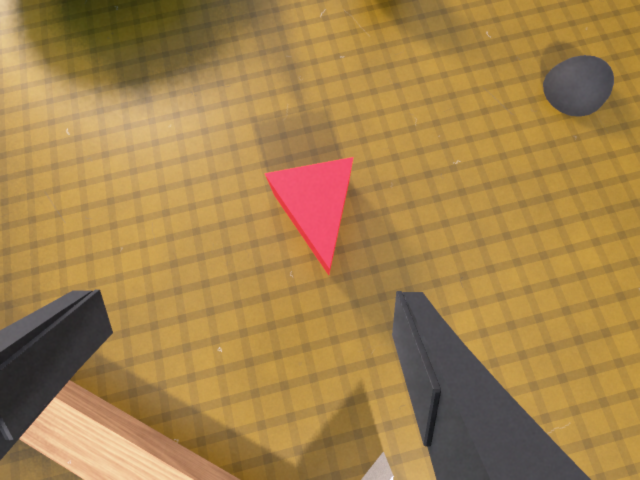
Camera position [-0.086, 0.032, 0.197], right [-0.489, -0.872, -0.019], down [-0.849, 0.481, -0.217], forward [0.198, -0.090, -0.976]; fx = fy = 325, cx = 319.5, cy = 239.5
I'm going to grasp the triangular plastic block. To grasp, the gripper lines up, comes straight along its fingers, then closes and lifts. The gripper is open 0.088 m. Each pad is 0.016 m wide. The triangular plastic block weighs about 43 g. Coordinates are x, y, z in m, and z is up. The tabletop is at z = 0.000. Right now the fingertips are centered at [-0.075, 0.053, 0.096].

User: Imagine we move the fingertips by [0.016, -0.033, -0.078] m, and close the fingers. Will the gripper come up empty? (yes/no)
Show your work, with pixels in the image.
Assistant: Open fingertips: [243, 257] and [400, 257]
Their height above the table: 0.018 m
Way in: clear.
The fingers overlap it by 0.018 m from their tips.
Width at the pads: 0.012 m
Once gripped, the pads press on it about 25° from head-on.
Weight: about 43 g
Center of mass: [316, 208]
The pads can hold that.
Answer: no

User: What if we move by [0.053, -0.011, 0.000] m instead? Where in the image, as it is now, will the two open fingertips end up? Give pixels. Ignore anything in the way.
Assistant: [83, 158] and [339, 157]

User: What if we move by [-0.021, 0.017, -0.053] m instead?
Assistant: [167, 371] and [362, 373]
